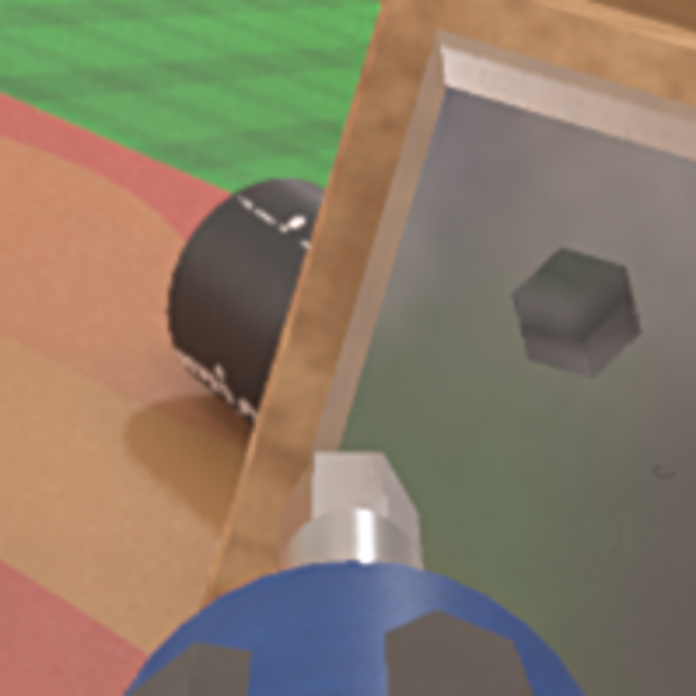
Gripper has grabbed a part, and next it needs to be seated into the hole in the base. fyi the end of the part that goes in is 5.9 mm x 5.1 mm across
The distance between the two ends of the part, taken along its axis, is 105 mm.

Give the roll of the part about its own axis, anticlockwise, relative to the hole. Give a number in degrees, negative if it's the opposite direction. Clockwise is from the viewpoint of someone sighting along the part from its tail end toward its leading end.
17
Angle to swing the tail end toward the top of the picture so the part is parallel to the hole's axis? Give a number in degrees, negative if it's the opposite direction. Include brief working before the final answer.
Leading end at x=348, y=511
20 mm back along its center line: x=351, y=667
If it were straight, that would be at x=348, y=678
The difference has a component of 10.6 px toward the top of the picture
At about 27.5 px/mm, that's 10.6 / 27.5 = 0.4 mm
Its tail end leans asin(0.4 / 20) = 1° that way, so its leading end points toward the bottom of the picture
Answer: -1
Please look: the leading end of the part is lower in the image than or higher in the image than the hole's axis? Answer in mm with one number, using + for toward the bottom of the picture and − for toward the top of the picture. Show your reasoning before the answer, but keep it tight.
Leading end at x=348, y=511, hole at x=577, y=313
Gap along the axis ≈ 18.8 mm
Pushed straight in, it lands at x=349, y=392
Its miss has a component of 79.0 px toward the bottom of the picture
Scale that way ≈ 20.77 px/mm
Offset = 79.0 / 20.77 = 3.8 mm
Answer: 3.8
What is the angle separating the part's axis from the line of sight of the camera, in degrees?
16
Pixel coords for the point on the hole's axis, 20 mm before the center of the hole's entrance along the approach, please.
x=609, y=429
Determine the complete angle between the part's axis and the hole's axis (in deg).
1
